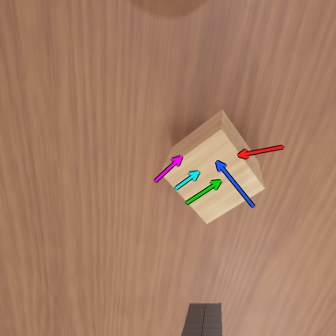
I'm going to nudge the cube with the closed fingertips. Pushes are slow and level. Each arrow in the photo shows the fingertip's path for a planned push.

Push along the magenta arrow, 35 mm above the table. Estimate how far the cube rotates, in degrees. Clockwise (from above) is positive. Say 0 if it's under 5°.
25
